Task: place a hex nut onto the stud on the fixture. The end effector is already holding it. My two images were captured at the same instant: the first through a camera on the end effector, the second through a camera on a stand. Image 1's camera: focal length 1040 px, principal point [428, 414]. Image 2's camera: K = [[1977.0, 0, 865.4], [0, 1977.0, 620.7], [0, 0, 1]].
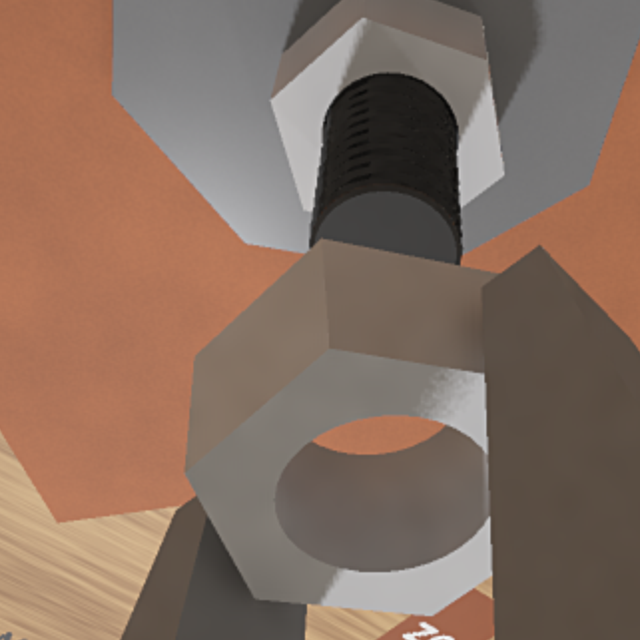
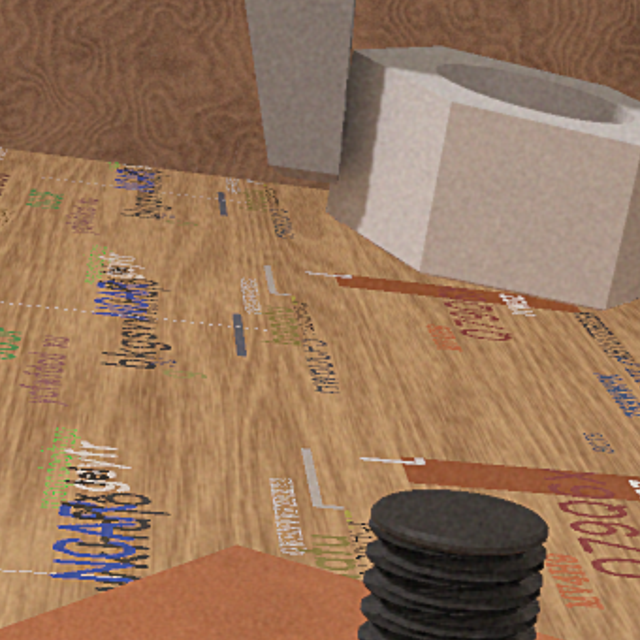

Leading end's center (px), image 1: [373, 382]
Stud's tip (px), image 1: [385, 255]
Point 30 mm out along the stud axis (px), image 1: [378, 409]
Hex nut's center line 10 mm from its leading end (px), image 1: [381, 447]
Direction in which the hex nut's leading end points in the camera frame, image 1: [-0.12, -0.66, 0.75]
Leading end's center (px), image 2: [503, 252]
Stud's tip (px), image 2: [461, 514]
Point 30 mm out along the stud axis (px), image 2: [493, 241]
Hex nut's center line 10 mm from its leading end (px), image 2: [522, 160]
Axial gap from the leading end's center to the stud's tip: 28.6 mm
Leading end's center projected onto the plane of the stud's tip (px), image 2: [473, 509]
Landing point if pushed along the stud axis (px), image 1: [380, 237]
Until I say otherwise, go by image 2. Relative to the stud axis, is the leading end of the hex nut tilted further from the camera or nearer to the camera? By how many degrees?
4 deg further
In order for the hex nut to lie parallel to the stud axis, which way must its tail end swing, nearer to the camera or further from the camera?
Further
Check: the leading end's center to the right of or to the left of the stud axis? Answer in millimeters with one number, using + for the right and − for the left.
1.2
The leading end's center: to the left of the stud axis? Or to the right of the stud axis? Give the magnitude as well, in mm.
1.2 mm right
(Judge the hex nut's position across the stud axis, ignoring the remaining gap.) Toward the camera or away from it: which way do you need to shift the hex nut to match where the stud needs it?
Toward
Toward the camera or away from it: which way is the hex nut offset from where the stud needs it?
Away
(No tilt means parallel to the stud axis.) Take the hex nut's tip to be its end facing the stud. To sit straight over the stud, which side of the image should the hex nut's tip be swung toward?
Right
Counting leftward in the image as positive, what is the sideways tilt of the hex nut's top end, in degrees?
-5°
